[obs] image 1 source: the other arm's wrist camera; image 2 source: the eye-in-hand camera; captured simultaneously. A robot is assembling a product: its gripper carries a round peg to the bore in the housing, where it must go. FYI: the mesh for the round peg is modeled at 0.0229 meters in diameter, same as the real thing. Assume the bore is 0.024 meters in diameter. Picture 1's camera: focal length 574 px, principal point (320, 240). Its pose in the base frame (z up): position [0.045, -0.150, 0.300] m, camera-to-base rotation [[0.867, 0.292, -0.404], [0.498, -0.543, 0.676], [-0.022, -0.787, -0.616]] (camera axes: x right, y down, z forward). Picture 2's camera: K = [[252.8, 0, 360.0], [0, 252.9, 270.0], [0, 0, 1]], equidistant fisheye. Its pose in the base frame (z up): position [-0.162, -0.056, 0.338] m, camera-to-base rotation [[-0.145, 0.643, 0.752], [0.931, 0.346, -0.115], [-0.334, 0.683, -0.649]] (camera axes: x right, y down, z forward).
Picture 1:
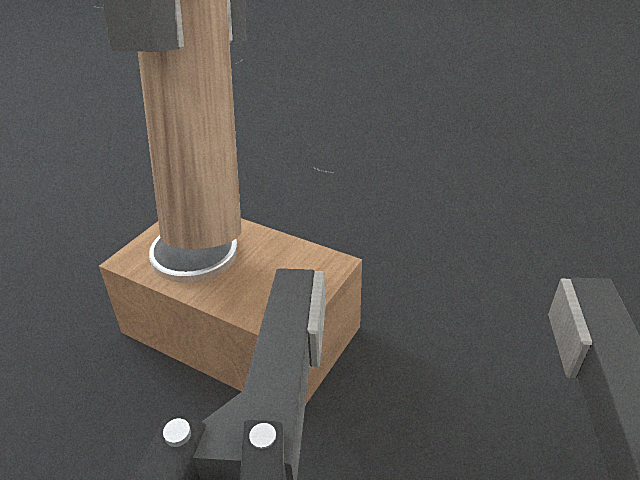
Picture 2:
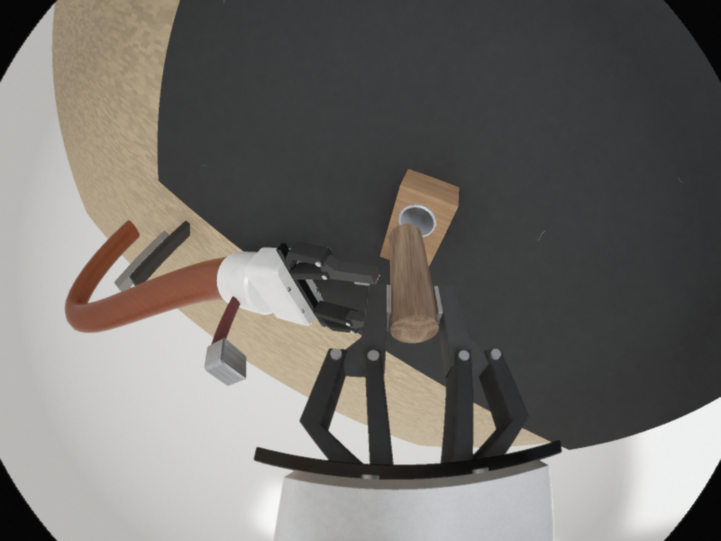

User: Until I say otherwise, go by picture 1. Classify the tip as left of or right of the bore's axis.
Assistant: Right
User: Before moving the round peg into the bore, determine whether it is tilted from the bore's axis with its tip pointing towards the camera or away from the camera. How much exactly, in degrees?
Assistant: 15° towards
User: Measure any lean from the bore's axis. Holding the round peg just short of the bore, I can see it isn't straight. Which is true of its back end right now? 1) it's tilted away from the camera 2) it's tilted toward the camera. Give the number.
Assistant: 1
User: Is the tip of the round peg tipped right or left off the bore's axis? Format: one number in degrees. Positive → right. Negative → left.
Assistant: -5
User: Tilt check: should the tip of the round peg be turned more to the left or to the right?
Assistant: right
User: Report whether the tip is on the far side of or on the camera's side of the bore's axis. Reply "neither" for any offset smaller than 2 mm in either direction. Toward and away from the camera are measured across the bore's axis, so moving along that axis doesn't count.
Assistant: Camera's side
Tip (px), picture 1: (201, 233)
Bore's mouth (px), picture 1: (193, 246)
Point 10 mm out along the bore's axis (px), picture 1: (187, 219)
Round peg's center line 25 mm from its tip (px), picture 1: (193, 147)
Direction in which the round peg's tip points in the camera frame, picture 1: [0.01, 0.93, 0.38]
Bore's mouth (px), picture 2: (416, 222)
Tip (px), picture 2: (405, 237)
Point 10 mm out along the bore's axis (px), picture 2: (414, 230)
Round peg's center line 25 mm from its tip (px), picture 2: (408, 260)
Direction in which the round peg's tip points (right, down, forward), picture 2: [0.08, -0.66, 0.75]
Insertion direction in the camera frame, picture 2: [0.33, -0.68, 0.65]
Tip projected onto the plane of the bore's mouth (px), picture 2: (408, 229)
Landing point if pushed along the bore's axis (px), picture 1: (206, 261)
